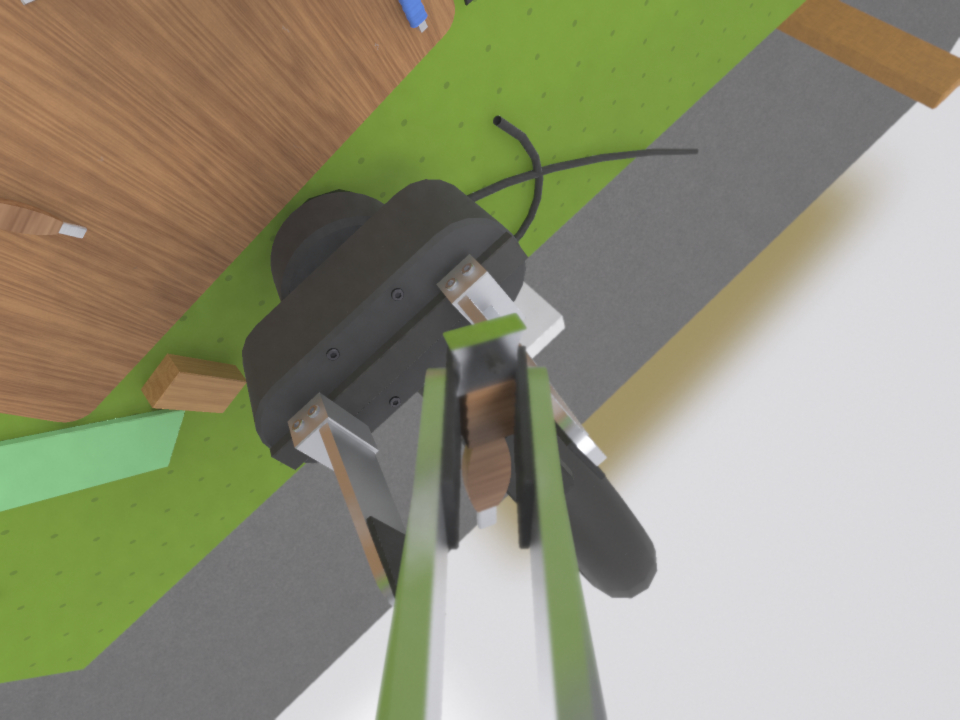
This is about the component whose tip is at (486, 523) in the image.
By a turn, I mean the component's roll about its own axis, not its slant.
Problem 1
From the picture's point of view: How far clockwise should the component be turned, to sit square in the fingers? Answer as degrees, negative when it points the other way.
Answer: 22

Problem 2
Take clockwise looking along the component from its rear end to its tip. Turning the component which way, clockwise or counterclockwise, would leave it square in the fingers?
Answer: Clockwise

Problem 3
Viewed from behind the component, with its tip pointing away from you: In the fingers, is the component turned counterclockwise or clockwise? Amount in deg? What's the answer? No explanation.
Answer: Counterclockwise, 22°

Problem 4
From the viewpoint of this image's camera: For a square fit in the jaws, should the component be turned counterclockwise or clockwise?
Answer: Clockwise
